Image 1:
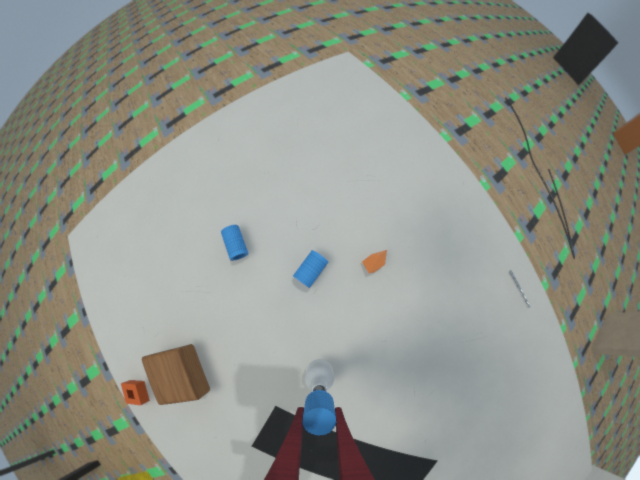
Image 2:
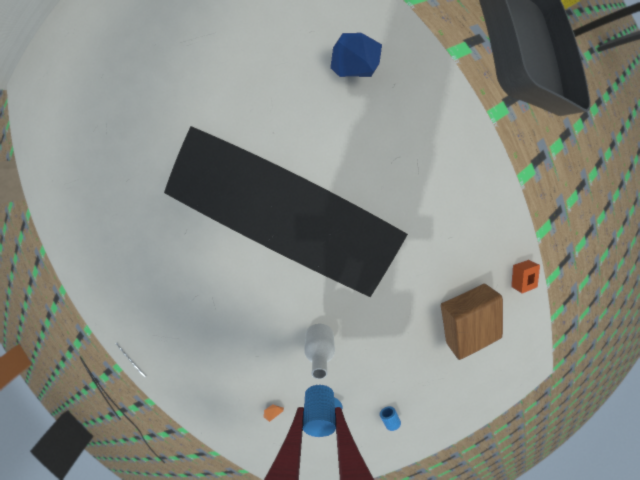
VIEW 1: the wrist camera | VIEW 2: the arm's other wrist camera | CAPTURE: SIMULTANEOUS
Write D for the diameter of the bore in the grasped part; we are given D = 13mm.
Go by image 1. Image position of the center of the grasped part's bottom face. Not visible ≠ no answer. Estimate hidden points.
[319, 402]

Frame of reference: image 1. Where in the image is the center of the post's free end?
[319, 390]

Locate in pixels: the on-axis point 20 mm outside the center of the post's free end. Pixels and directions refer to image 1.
[319, 400]

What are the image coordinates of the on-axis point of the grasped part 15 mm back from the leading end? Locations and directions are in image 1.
[319, 411]

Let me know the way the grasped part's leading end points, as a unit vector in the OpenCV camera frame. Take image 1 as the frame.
[0.00, 0.22, 0.98]

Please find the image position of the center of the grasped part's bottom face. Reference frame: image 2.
[319, 394]

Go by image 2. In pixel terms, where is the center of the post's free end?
[319, 373]

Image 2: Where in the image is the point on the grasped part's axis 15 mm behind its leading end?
[319, 411]

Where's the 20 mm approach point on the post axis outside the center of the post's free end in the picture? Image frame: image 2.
[319, 393]

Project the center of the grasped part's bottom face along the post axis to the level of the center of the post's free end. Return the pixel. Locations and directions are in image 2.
[319, 373]

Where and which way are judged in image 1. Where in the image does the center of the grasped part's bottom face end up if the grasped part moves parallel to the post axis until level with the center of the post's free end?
[319, 391]

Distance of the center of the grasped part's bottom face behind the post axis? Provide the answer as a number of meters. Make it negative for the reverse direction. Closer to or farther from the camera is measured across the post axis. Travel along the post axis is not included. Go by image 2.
-0.0007

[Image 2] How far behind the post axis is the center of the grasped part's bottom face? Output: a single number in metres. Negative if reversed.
-0.0007
